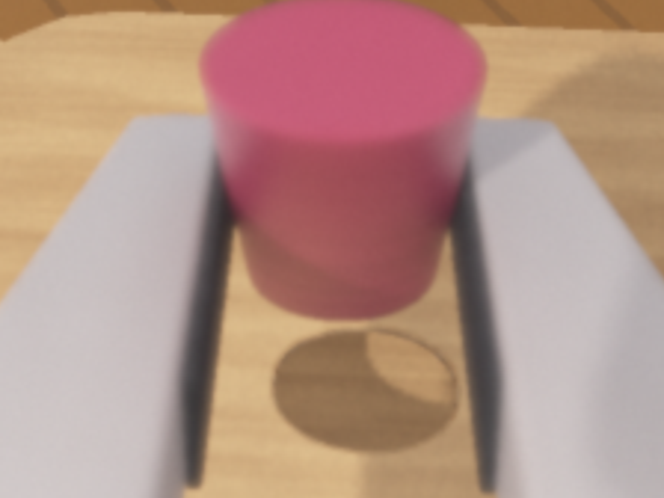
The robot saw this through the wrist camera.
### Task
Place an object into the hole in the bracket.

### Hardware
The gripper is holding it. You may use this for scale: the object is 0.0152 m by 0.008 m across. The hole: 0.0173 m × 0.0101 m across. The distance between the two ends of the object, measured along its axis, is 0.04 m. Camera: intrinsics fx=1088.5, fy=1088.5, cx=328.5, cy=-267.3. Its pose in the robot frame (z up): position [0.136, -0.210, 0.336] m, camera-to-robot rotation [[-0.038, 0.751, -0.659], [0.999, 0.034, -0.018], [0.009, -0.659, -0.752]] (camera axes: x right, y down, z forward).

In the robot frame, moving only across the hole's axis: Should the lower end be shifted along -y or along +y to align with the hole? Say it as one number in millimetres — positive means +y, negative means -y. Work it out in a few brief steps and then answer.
Move right ≈ 2.6 mm, along [-0.04, 1.00, 0.00]
Move down in the image ≈ 4.2 mm, along [1.00, 0.04, 0.00]
y: 2.6 × 1.0 + 4.2 × 0.04 = 2.8 mm
Answer: 2.8
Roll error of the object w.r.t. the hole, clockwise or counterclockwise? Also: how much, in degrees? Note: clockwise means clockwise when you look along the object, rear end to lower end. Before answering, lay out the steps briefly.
Across its lower end, its midline runs from (254, 267) to (429, 269)
Matched to the hole, that would run from (254, 264) to (429, 271)
So it's rolled about 1° counterclockwise
Answer: Counterclockwise, 1 degree
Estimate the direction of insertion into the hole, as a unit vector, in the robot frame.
[0.00, 0.00, -1.00]
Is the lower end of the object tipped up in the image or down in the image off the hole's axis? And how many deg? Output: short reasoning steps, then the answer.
Lower end at (341, 268)
30 mm back along its center line: (342, 130)
If it were straight, that would be at (350, 122)
The difference has a component of 8.0 px down in the image
At about 16.69 px/mm, that's 8.0 / 16.69 = 0.5 mm
Its rear end leans asin(0.5 / 30) = 1° that way, so its lower end points up in the image
Answer: Up, 1 degree
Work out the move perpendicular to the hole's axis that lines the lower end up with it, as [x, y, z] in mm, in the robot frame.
[4.1, 2.7, 0.0]
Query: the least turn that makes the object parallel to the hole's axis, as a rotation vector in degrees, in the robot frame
[-1, -1, 0]
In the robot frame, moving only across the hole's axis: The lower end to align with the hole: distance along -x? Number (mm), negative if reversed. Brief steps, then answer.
Move right ≈ 2.6 mm, along [-0.04, 1.00, 0.00]
Move down in the image ≈ 4.2 mm, along [1.00, 0.04, 0.00]
x: 2.6 × -0.04 + 4.2 × 1.0 = 4.1 mm
Answer: -4.1
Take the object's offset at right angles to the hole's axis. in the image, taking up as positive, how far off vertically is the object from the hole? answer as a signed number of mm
+4.2 mm
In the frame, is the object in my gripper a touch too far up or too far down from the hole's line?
up
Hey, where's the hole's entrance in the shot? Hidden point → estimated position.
(365, 386)
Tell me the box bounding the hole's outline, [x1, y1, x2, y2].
[273, 326, 457, 450]
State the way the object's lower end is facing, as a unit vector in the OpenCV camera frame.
[0.01, 0.65, 0.76]
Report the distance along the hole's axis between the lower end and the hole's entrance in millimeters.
Hard to tell when looking along the axis: about 18 to 31 mm. A side view would help.
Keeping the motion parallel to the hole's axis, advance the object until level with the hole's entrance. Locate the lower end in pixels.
(337, 336)
